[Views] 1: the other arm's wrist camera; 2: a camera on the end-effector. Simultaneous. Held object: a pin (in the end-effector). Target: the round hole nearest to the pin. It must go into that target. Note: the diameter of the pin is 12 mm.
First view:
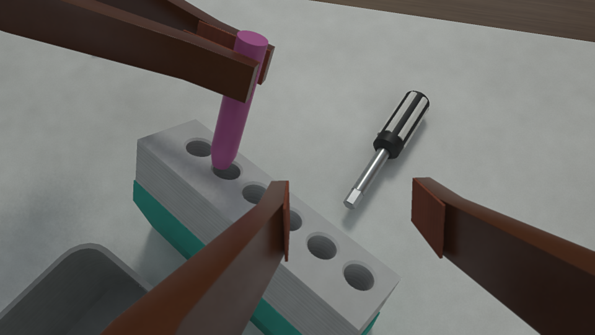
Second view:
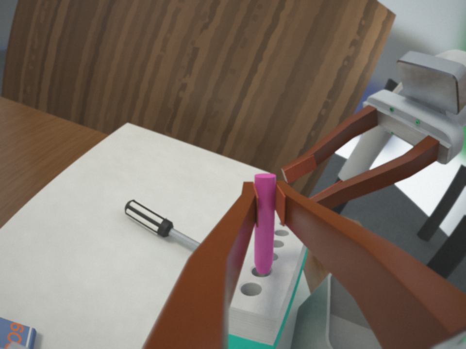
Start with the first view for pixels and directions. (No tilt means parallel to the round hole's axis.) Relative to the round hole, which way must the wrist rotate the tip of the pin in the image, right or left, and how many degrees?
Right, 2.4 degrees
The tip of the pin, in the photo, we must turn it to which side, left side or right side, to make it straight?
right
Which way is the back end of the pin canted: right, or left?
It's canted right.
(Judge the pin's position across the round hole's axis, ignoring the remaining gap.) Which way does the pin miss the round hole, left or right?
left
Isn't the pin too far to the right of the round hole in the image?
No
